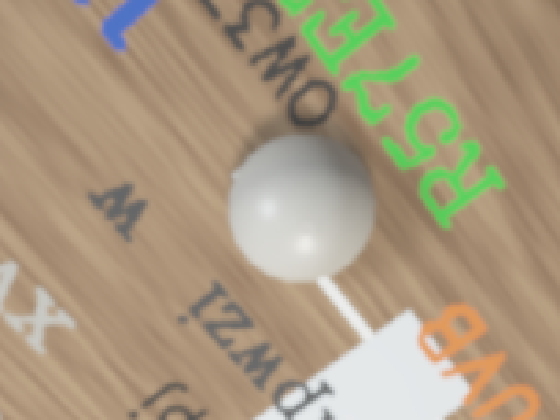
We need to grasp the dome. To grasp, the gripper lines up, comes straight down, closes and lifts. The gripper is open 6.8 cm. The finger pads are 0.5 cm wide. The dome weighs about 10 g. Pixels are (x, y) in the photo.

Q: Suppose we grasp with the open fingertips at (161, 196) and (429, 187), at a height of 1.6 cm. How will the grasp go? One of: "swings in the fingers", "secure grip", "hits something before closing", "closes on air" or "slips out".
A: slips out
